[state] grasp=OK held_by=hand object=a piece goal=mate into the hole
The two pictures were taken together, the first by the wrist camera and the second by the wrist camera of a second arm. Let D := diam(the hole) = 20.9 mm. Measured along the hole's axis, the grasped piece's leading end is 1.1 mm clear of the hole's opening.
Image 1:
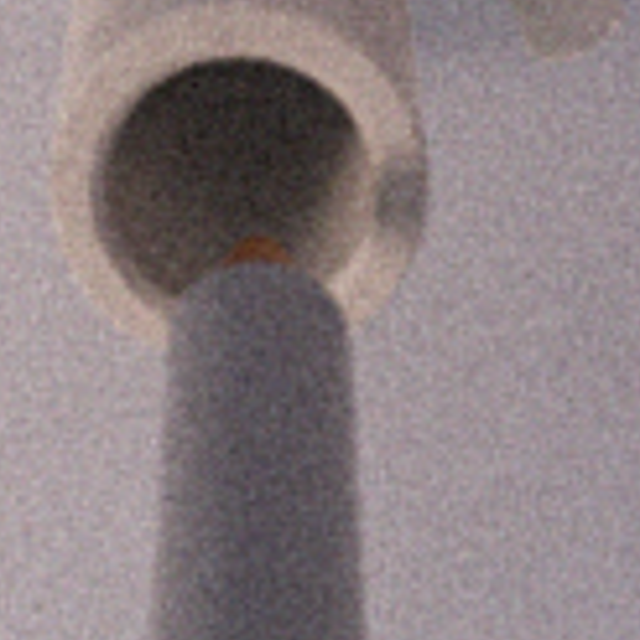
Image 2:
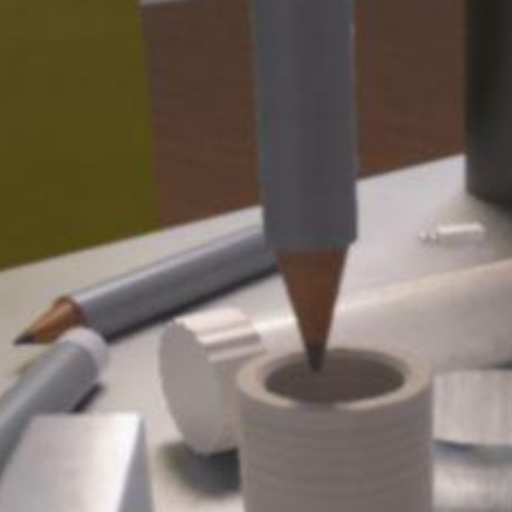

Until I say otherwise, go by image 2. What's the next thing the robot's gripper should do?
It's lined up and straight, so guide it straight in.
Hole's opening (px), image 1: (239, 196)
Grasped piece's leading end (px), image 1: (258, 231)
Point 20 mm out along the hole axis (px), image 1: (238, 315)
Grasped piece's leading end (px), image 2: (316, 370)
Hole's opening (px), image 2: (334, 374)
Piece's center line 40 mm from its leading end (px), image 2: (304, 85)
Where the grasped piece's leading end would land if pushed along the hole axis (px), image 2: (316, 377)
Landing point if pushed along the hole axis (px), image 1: (258, 225)
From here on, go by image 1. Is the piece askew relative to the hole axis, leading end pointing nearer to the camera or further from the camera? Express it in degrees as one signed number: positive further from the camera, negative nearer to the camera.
0
